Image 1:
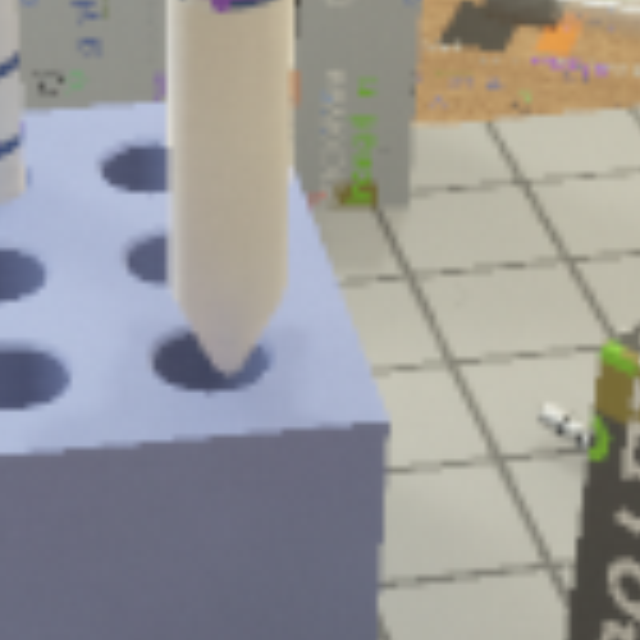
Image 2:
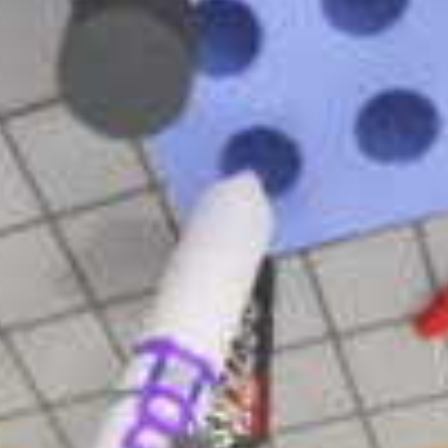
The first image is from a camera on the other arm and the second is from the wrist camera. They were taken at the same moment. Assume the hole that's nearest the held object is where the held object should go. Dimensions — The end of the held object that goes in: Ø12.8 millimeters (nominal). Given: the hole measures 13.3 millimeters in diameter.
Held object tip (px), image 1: (228, 363)
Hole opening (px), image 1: (210, 356)
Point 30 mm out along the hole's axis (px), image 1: (212, 114)
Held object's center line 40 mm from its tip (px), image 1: (229, 66)
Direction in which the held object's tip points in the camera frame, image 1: [0.03, 0.63, 0.78]
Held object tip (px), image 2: (248, 179)
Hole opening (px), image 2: (260, 166)
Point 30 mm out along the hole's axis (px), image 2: (253, 270)
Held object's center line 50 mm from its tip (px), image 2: (174, 368)
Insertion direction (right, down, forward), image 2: [0.09, -0.70, 0.71]
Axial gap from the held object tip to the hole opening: 0 mm
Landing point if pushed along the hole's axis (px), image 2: (248, 177)
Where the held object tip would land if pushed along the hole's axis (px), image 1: (228, 366)
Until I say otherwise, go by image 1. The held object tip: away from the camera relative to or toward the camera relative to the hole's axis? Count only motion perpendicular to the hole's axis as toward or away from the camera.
Toward
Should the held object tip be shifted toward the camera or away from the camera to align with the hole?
Away
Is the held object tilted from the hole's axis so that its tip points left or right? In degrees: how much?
0 degrees
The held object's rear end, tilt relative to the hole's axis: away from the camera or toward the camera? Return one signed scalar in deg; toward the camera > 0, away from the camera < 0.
10
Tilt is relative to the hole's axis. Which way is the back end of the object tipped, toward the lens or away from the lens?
Toward the lens
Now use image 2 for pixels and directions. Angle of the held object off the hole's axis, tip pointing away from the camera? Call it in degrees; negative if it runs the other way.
-1
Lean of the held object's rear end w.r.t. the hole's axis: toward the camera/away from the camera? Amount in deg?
Away, 1 degree
